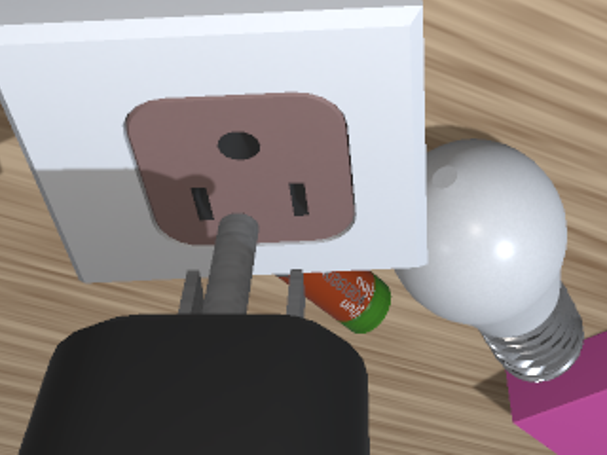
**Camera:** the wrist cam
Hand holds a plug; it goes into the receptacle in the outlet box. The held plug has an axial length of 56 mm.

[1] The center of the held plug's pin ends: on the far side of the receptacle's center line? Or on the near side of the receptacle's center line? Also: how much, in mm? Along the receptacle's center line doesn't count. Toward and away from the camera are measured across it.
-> Far side, 3.3 mm

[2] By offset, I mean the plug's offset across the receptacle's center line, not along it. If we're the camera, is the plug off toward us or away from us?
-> away from us

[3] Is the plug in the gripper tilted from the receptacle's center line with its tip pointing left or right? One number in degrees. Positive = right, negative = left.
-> +2

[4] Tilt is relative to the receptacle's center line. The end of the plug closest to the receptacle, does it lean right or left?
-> It leans right.

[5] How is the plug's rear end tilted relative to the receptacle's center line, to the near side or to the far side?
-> Near side

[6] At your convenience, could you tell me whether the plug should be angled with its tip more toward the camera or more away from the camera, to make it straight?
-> Toward

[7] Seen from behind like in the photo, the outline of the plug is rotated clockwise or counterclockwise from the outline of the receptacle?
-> clockwise

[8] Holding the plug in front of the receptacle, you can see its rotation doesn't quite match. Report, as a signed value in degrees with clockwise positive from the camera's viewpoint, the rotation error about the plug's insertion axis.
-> +2 degrees
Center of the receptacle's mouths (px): x=245, y=176
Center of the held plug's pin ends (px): x=243, y=256
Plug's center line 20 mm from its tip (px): x=219, y=410
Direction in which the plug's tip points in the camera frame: [-0.01, -0.57, 0.82]
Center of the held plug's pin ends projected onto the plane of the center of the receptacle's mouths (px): x=250, y=193
